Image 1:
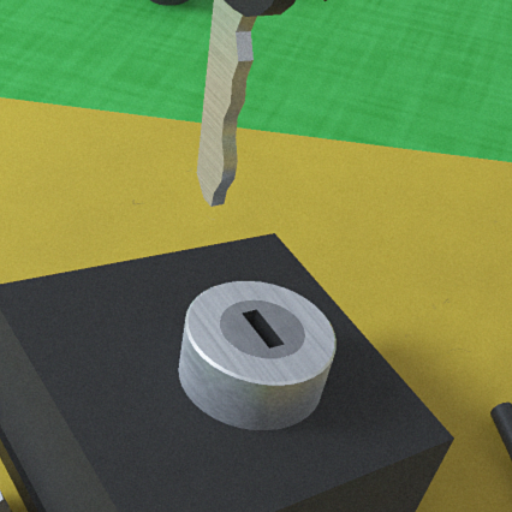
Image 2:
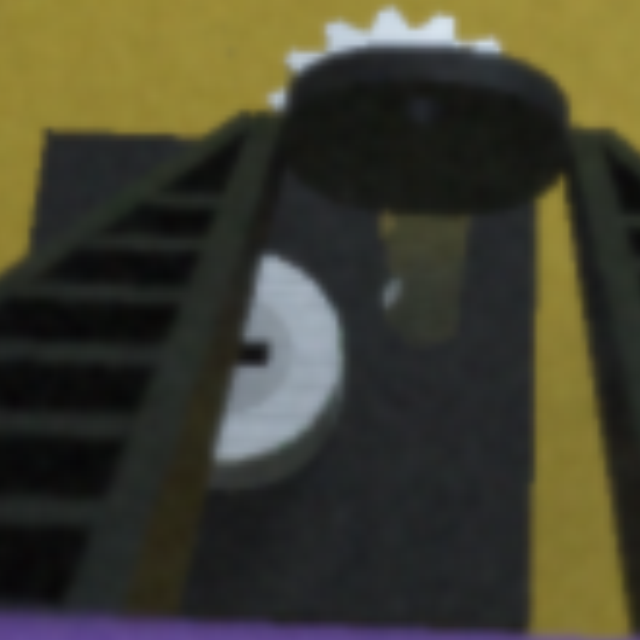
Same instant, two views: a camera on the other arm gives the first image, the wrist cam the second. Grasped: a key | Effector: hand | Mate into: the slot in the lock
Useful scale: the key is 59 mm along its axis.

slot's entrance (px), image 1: (262, 328)
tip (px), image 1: (213, 201)
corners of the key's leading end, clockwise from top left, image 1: (203, 197), (216, 195), (224, 204), (210, 206)
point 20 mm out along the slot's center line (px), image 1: (285, 231)
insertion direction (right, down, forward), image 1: [-0.25, 0.65, 0.72]
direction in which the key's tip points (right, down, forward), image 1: [-0.23, 0.64, 0.73]
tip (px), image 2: (417, 334)
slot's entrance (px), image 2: (229, 352)
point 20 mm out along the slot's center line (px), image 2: (216, 286)
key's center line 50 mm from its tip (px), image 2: (427, 114)
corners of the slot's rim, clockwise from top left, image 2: (190, 338), (270, 341), (268, 367), (187, 363)
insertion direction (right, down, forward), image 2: [-0.05, 0.45, 0.89]
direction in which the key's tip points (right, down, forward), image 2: [-0.05, 0.47, 0.88]
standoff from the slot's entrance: 11 mm
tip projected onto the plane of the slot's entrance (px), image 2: (415, 367)
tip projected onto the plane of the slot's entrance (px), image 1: (206, 251)
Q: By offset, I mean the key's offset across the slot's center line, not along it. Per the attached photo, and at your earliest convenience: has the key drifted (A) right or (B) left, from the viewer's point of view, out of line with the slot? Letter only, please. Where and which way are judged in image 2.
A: A
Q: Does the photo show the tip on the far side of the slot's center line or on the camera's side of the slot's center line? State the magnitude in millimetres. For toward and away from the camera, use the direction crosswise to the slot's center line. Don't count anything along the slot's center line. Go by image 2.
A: camera's side, 4 mm
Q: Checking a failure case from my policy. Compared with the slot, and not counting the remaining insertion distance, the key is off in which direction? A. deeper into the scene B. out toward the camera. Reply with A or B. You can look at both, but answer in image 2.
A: B
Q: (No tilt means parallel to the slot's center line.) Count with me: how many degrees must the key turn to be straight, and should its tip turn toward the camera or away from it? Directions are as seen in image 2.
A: 1.7 degrees, away from the camera.
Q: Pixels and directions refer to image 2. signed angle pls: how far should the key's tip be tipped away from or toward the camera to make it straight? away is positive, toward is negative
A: +1.7°
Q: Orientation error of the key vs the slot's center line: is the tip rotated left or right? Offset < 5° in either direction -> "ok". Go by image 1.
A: ok
